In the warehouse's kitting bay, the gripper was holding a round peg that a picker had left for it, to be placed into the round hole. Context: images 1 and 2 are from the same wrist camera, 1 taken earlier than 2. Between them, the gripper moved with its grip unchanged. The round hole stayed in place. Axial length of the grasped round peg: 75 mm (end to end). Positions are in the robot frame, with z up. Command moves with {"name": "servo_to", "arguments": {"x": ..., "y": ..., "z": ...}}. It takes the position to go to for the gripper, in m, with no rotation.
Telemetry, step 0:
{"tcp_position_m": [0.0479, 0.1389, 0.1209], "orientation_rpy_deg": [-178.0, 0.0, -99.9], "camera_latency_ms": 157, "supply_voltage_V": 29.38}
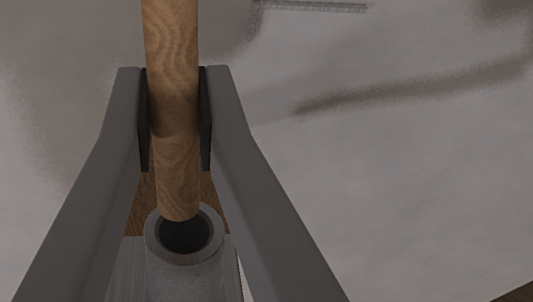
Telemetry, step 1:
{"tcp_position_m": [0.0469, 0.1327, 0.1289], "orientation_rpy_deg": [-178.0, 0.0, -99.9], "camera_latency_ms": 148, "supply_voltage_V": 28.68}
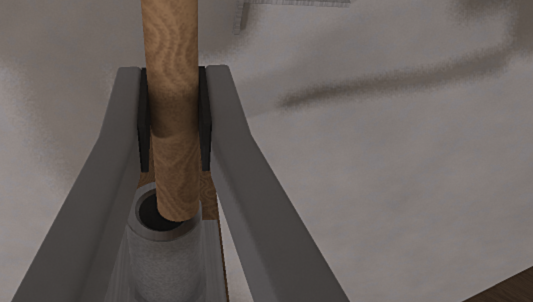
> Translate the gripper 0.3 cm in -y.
{"name": "servo_to", "arguments": {"x": 0.0469, "y": 0.1297, "z": 0.1289}}

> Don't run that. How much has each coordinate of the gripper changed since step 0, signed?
[-0.0010, -0.0062, 0.0080]
